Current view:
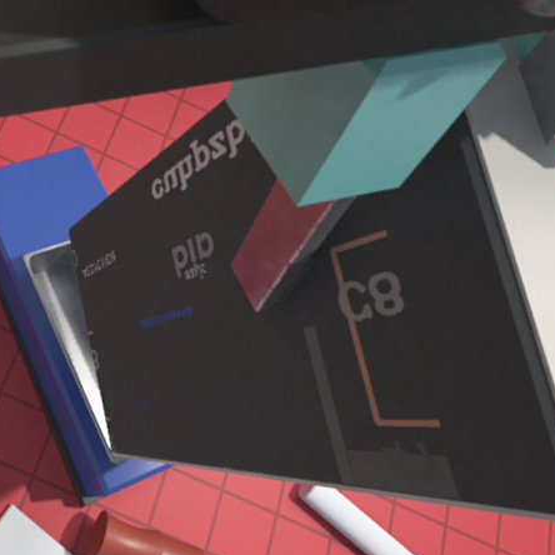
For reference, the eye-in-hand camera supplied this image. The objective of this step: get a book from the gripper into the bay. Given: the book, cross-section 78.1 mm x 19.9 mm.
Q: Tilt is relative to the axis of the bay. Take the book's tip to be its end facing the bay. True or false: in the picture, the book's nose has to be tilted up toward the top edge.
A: False
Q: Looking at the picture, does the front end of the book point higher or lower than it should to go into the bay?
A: higher
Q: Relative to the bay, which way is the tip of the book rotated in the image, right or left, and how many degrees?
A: Left, 13.1 degrees
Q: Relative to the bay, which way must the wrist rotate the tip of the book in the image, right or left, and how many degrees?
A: Right, 13.1 degrees
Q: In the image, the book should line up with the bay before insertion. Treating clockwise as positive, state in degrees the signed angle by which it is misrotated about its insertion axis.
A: +9.4°
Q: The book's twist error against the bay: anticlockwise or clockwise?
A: The twist error is clockwise.
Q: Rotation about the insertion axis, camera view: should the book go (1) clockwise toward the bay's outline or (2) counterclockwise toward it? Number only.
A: 2
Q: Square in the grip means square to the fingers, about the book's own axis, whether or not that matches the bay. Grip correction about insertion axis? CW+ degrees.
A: -2.2°
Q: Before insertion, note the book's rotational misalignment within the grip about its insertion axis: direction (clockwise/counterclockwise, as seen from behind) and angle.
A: Clockwise, 2.2°
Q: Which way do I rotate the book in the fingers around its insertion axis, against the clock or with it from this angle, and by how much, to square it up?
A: Against the clock, 2.2°
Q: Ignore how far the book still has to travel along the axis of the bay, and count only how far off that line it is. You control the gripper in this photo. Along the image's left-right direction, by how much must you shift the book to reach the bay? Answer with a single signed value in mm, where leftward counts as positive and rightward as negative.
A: +3 mm
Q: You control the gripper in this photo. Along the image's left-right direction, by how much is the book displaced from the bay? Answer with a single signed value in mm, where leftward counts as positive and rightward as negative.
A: -3 mm
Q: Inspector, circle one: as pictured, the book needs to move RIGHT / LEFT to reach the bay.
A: Left
